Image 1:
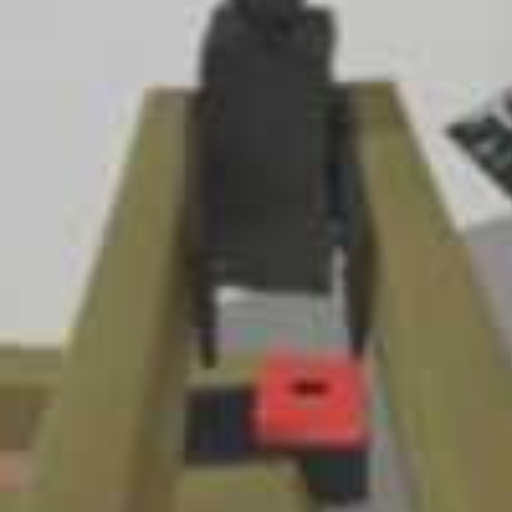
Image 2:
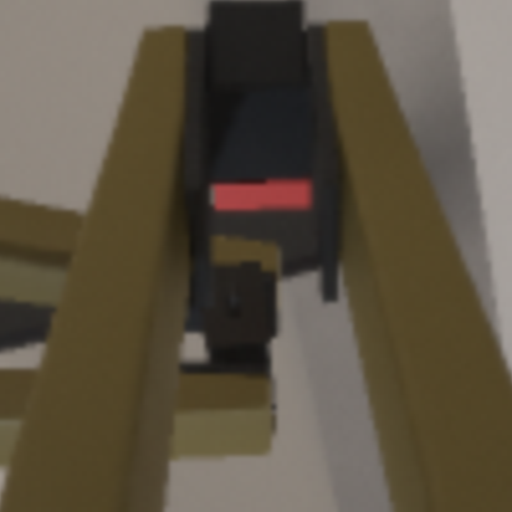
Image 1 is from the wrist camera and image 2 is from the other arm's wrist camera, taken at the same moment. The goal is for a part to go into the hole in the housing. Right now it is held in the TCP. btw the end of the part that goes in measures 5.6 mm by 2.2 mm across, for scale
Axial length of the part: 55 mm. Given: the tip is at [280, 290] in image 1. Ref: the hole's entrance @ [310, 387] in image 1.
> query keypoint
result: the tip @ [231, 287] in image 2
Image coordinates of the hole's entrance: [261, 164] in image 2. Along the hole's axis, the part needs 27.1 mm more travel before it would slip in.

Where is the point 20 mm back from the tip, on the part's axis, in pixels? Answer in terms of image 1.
[274, 176]
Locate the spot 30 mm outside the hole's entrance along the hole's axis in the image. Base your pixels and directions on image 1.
[295, 247]
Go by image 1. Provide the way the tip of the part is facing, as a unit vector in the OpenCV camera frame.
[0.00, 0.84, 0.55]
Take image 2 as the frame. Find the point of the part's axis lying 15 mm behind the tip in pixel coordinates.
[236, 334]
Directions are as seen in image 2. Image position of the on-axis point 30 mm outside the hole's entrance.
[266, 285]
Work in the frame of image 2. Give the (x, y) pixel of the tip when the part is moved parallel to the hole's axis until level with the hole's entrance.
[221, 177]
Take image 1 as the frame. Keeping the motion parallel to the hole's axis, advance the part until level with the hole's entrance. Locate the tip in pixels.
[295, 415]
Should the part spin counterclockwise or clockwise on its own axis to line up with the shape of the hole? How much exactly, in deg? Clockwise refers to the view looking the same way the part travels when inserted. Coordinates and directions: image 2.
Can't tell exactly from this view: somewhere between 2 degrees clockwise and 31 degrees counterclockwise. A closer look or another angle would help.
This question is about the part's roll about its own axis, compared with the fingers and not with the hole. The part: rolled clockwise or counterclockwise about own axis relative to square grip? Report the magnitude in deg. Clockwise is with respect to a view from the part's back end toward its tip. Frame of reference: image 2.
Can't tell exactly from this view: somewhere between 27 degrees clockwise and 6 degrees counterclockwise. I'd look again from closer, or from another side.
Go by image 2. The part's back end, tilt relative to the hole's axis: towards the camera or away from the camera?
away
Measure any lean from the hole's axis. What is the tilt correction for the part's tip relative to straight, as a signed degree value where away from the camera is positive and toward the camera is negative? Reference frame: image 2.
+3°
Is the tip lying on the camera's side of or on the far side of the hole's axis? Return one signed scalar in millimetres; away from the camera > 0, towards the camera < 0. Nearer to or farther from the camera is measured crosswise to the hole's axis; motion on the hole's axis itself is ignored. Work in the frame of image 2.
-1.9
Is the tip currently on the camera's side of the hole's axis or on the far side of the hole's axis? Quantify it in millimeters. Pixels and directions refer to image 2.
1.9 mm to the camera's side
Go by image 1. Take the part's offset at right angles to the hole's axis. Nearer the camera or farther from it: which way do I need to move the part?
Farther from it.
